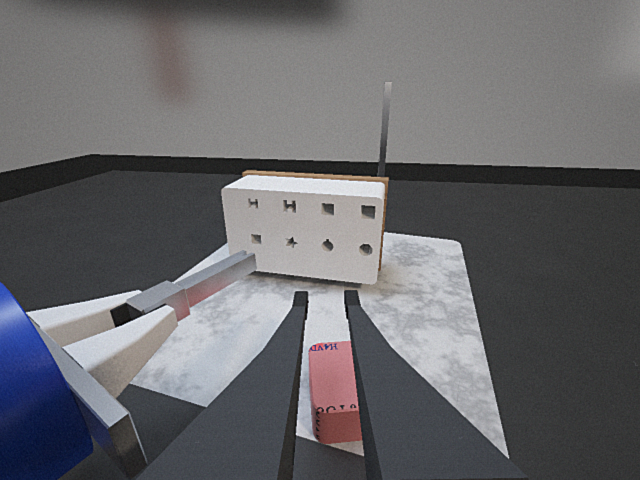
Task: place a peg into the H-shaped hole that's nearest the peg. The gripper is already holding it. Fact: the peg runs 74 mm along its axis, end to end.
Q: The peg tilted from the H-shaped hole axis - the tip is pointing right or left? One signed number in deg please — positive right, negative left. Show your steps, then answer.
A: Tip at (249, 259)
50 mm back along its center line: (182, 295)
If it were straight, that would be at (209, 303)
The difference has a component of 31.0 px left
At about 1.68 px/mm, that's 31.0 / 1.68 = 18.5 mm
Its back end leans asin(18.5 / 50) = 22° that way, so its tip points right
So: 22

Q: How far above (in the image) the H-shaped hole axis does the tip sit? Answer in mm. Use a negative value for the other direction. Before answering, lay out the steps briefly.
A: Tip at (249, 259), H-shaped hole at (289, 206)
Gap along the axis ≈ 86.4 mm
Pushed straight in, it lands at (289, 215)
Its miss has a component of 9.3 px toward the bottom of the picture
Scale that way ≈ 1.04 px/mm
Offset = 9.3 / 1.04 = 8.9 mm
So: -8.9

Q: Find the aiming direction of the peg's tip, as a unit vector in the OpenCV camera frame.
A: [0.56, -0.32, 0.77]
